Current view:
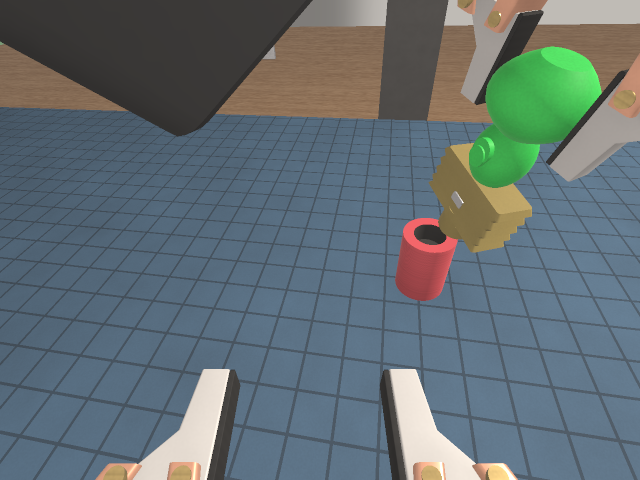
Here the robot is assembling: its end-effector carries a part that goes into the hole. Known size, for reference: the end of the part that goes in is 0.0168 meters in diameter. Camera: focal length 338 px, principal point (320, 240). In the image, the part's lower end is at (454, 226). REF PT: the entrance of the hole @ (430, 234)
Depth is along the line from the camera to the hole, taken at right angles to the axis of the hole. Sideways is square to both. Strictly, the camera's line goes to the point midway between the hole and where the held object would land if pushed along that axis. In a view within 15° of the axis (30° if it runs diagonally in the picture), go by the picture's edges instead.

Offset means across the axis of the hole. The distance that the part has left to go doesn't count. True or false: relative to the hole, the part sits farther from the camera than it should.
False
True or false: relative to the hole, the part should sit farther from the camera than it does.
True
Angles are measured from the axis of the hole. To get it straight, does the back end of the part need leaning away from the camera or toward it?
Away from the camera
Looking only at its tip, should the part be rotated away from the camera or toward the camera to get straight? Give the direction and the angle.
Toward the camera, 8°
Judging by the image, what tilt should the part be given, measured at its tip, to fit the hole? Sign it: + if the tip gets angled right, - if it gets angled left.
11°
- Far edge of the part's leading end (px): (457, 215)
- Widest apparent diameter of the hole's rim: 33 px
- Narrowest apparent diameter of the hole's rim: 20 px
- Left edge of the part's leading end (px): (438, 220)
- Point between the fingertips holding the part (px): (517, 129)
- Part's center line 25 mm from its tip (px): (477, 191)
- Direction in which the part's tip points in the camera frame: [-0.09, 0.58, 0.81]
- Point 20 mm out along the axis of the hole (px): (437, 203)
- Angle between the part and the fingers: 0°
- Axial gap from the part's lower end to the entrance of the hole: 11 mm
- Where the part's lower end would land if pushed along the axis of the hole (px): (449, 243)
